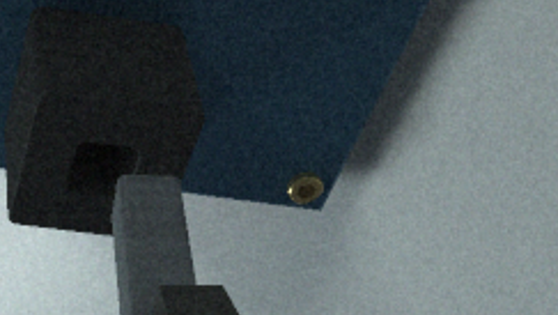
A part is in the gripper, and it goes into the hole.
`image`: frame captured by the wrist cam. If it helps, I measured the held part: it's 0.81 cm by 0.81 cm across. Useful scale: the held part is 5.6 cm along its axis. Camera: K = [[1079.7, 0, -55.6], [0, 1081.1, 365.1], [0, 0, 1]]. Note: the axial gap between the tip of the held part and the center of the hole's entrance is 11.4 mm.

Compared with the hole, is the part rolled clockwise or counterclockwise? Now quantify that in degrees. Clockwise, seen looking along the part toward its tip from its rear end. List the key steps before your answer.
Across its tip, its midline runs from [114, 197] to [175, 200]
Matched to the hole, that would run from [114, 194] to [174, 203]
So it's rolled about 8° counterclockwise
Answer: Counterclockwise, 8°
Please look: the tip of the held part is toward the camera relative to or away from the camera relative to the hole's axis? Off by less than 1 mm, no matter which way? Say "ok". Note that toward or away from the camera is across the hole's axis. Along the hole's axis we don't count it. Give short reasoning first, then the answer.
Tip at [144, 198], hole at [102, 171]
Gap along the axis ≈ 11.4 mm
Pushed straight in, it lands at [135, 146]
Its miss has a component of 18.4 px toward the camera
Scale that way ≈ 5.77 px/mm
Offset = 18.4 / 5.77 = 3.2 mm
Answer: Toward
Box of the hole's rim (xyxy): [64, 141, 141, 200]
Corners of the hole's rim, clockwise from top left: [79, 141], [141, 150], [124, 200], [64, 192]
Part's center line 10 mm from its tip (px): [151, 248]
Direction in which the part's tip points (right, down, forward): [0.05, -0.73, 0.68]
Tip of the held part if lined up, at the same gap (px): [109, 223]
